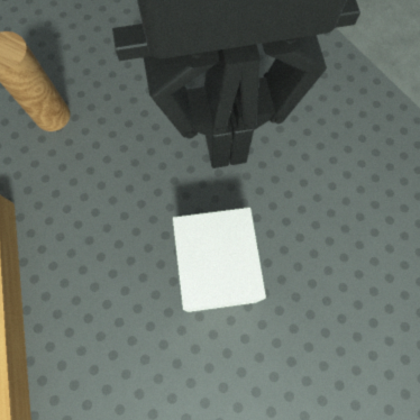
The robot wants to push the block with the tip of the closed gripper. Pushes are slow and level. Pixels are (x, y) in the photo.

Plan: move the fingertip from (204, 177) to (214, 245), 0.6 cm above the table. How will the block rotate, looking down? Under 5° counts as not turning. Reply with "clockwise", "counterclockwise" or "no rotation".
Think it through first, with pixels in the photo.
In the photo, it goes mostly down.
The center of mass is at (217, 262).
The push's line passes through the center of mass.
Pushing down, through the center of mass, slides it with almost no turn.
Answer: no rotation
